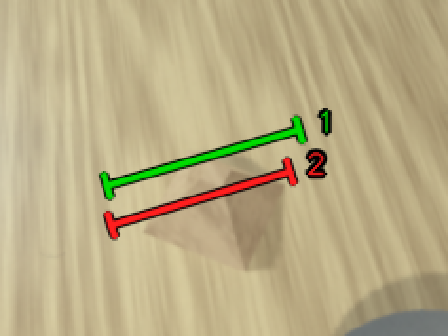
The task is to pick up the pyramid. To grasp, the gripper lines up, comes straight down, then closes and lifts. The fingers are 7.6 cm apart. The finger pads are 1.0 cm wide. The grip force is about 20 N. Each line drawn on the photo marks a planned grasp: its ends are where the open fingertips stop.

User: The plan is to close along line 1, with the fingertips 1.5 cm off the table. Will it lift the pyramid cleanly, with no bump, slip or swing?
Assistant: No.
